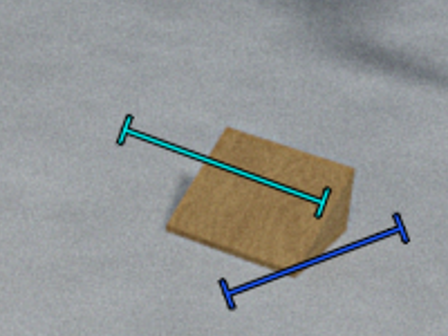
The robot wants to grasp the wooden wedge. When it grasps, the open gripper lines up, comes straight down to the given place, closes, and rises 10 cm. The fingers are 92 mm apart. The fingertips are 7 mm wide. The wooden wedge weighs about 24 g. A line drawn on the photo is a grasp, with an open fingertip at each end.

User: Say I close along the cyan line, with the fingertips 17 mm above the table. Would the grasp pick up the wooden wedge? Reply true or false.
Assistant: false
